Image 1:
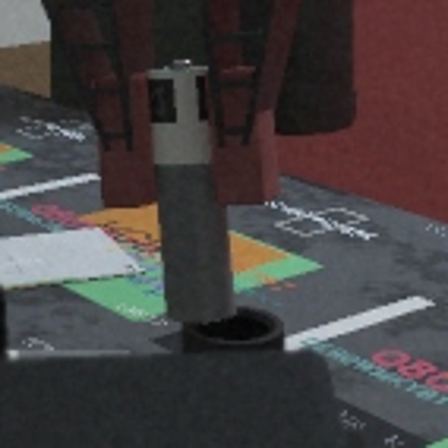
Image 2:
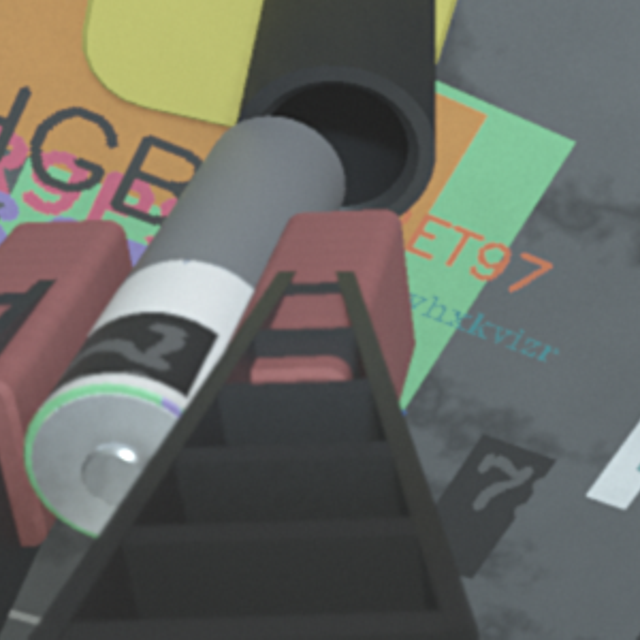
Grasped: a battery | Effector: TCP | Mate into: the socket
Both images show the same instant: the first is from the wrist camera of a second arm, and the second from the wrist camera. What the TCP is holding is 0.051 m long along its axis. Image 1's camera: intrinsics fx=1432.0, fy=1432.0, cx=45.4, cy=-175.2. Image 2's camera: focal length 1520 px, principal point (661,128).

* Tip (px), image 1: (201,316)
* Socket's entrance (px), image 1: (232,324)
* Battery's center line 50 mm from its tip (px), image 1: (180,68)
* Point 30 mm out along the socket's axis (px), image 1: (231,177)
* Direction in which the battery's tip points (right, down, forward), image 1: [0.07, 0.99, -0.14]
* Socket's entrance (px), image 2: (335,153)
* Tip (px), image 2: (276,178)
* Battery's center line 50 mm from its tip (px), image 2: (119,468)
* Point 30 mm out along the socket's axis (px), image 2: (316,333)
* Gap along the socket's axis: 1 mm
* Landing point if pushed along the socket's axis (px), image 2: (277,171)
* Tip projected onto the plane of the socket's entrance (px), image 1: (201,322)
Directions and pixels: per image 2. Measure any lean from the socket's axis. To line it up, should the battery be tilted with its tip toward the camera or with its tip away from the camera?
Tilt it 5.8° with its tip toward the camera.
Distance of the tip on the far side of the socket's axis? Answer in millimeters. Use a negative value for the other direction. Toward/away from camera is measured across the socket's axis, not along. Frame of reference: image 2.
+3
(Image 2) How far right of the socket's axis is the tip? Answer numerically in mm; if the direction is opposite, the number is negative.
-6
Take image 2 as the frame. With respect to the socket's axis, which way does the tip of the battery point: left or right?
Right
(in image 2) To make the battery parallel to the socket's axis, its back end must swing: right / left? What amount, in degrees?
Right, 8.7°
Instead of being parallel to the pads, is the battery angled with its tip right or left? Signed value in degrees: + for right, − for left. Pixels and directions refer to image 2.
0.0
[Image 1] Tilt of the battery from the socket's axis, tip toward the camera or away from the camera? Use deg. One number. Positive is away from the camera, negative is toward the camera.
-9.5
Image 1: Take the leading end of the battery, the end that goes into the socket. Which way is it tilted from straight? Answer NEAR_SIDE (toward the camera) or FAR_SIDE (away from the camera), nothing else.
NEAR_SIDE
